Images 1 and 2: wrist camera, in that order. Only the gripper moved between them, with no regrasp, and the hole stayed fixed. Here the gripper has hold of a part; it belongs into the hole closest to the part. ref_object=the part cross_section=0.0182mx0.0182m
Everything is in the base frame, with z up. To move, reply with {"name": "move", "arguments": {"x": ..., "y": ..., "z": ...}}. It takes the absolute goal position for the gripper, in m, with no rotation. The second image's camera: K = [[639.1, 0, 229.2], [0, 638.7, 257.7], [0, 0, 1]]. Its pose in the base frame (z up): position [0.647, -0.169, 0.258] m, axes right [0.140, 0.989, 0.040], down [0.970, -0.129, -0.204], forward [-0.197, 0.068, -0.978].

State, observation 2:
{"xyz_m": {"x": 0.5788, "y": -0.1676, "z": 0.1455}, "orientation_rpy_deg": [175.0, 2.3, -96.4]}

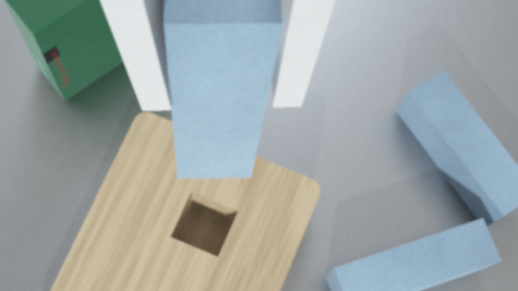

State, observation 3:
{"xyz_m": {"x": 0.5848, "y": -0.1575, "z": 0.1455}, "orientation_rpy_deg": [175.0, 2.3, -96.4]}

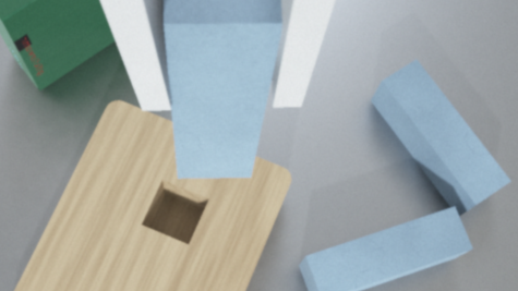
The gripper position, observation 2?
{"x": 0.5788, "y": -0.1676, "z": 0.1455}
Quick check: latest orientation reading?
[175.0, 2.3, -96.4]
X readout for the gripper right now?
0.5848
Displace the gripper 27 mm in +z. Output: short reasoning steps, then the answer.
Now at {"x": 0.5848, "y": -0.1575, "z": 0.1455}
Move by {"x": 0.0000, "y": 0.0000, "z": 0.0270}
x: 0.5848 + 0.0000 = 0.5848
y: -0.1575 + 0.0000 = -0.1575
z: 0.1455 + 0.0270 = 0.1725
Answer: {"name": "move", "arguments": {"x": 0.5848, "y": -0.1575, "z": 0.1725}}
